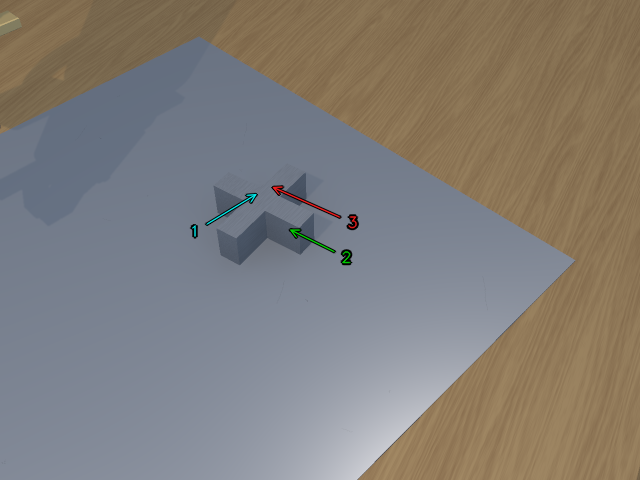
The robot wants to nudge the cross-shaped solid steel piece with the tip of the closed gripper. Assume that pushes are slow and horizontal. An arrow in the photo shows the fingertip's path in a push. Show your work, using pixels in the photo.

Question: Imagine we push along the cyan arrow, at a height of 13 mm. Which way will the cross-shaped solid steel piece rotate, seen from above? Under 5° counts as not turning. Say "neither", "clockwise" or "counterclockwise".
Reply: Center of mass: (263, 212)
Path: (206, 224) to (255, 194)
Looking along the push, its line passes 19 mm left of the center of mass.
Pushing on the left turns it clockwise.
Answer: clockwise
